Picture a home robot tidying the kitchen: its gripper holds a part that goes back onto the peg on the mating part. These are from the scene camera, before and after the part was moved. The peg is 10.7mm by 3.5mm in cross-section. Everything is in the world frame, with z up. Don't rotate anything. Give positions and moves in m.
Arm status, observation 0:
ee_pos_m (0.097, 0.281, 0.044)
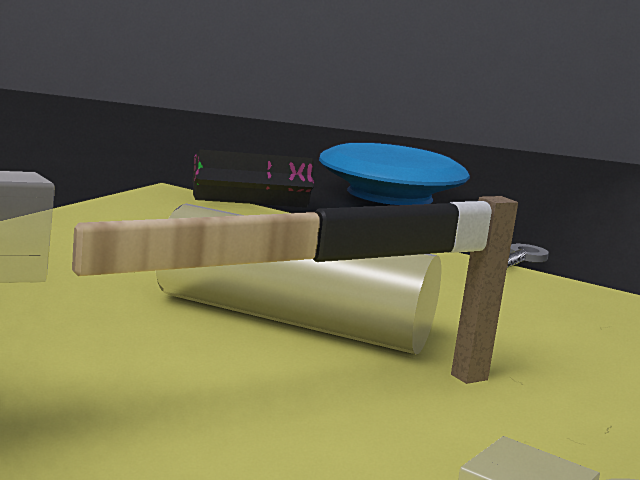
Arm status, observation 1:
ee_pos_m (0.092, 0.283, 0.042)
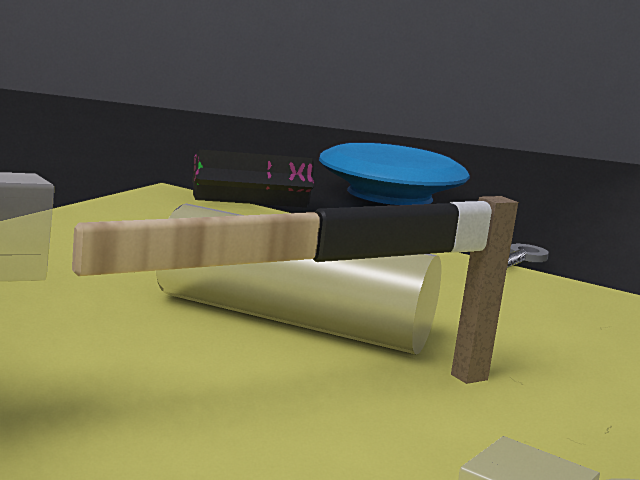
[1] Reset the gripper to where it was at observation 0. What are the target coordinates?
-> (0.097, 0.281, 0.044)
